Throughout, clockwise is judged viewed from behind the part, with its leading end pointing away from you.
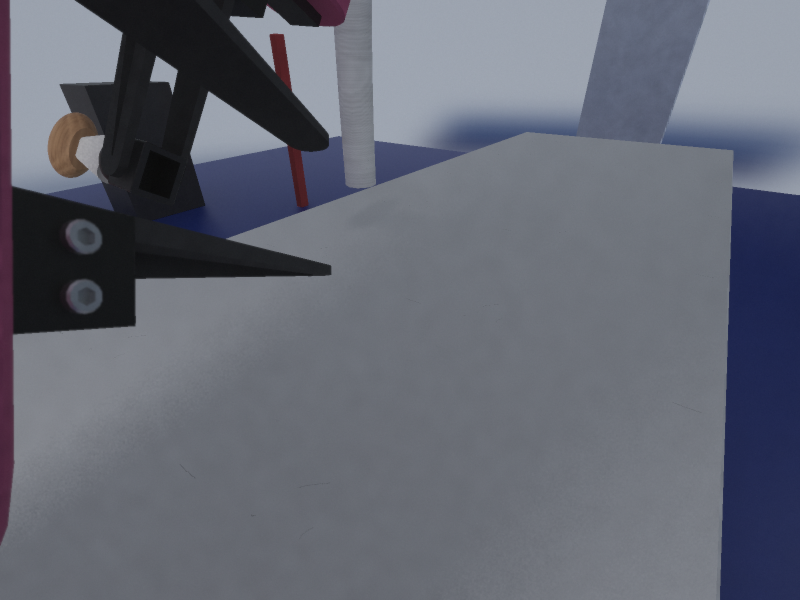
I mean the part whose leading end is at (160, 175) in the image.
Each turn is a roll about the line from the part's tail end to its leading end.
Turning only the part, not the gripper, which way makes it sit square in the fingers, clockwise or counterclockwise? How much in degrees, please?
4.6° clockwise
